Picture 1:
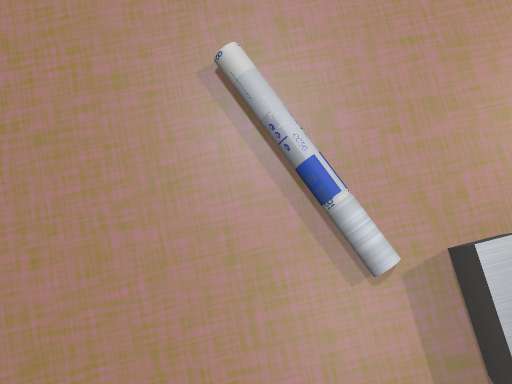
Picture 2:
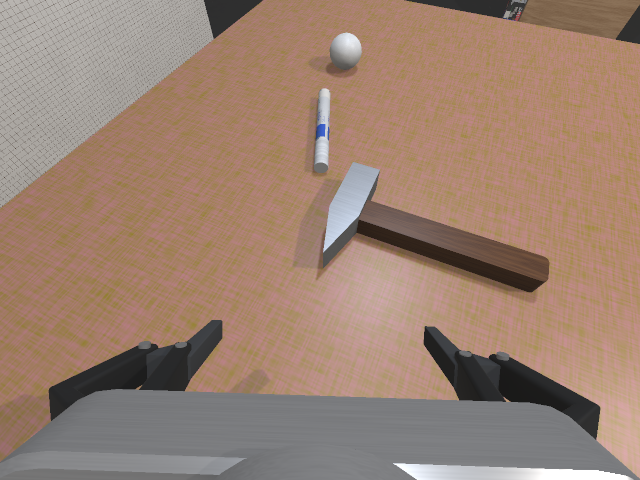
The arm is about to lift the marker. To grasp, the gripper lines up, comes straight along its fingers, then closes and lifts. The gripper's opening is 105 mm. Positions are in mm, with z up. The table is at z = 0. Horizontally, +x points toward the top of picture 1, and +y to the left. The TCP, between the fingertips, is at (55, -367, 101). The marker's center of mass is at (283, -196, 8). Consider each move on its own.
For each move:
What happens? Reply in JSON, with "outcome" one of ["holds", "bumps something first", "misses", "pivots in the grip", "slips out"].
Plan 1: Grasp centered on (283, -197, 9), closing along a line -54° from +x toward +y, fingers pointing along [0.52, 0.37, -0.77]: {"outcome": "holds"}
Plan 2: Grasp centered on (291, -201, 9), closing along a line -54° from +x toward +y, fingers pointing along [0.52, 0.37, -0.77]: {"outcome": "holds"}
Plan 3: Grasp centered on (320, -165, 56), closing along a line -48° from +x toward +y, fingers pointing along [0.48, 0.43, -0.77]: {"outcome": "misses"}
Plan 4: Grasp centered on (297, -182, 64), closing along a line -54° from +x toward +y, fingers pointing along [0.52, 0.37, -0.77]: {"outcome": "misses"}
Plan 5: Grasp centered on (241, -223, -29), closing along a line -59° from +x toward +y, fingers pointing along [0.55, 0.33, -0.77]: {"outcome": "bumps something first"}
